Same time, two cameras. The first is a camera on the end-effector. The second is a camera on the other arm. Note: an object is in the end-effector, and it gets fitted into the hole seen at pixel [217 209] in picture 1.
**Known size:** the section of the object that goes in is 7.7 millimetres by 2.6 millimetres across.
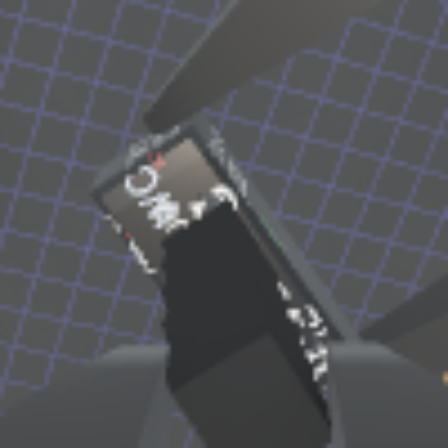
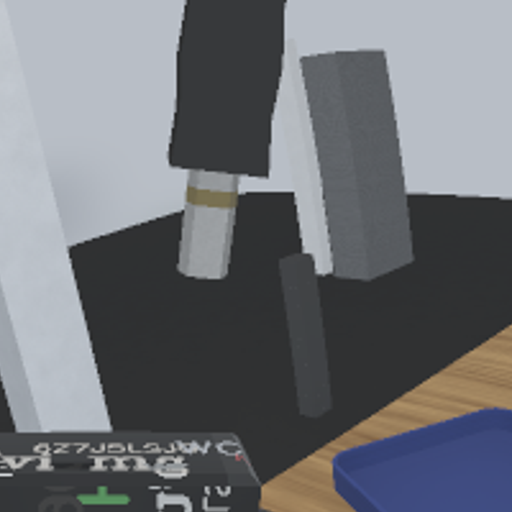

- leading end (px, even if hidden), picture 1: [214, 236]
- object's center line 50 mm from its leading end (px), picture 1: [231, 311]
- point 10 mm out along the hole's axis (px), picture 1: [215, 225]
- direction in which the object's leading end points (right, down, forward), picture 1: [-0.05, -0.21, 0.98]
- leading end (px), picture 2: [203, 275]
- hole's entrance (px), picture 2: [165, 465]
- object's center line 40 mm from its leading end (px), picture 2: [231, 18]
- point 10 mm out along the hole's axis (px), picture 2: [167, 410]
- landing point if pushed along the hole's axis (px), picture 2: [194, 474]
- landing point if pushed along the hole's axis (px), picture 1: [221, 178]
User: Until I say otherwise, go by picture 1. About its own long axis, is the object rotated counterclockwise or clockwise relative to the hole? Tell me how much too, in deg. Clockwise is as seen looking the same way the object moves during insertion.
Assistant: clockwise, 2 degrees
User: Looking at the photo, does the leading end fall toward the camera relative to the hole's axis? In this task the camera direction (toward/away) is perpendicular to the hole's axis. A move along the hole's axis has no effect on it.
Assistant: yes
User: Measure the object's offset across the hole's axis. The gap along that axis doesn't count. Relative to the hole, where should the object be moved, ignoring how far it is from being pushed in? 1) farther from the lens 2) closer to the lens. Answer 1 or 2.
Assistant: 1
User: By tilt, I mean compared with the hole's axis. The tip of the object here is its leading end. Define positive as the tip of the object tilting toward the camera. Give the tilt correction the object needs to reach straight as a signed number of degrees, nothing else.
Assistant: 8
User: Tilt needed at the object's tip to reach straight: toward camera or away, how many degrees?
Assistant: Toward, 8°
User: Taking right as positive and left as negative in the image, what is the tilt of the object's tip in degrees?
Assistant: -4°
